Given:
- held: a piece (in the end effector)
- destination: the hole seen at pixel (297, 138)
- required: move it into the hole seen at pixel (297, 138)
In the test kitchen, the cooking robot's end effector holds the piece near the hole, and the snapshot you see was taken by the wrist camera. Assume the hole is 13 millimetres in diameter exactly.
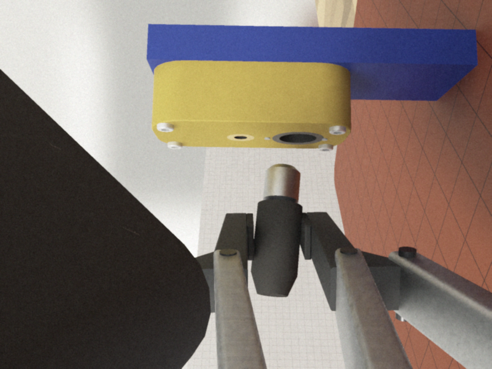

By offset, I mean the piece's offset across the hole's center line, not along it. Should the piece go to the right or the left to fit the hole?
It should go to the right.

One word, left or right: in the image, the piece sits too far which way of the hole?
left

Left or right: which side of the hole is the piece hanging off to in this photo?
left

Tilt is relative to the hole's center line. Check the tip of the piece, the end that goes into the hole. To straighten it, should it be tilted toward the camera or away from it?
Toward the camera

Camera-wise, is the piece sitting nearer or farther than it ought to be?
farther

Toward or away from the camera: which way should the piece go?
Toward the camera

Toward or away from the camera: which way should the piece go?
Toward the camera

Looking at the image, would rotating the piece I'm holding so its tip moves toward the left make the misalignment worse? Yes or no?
No
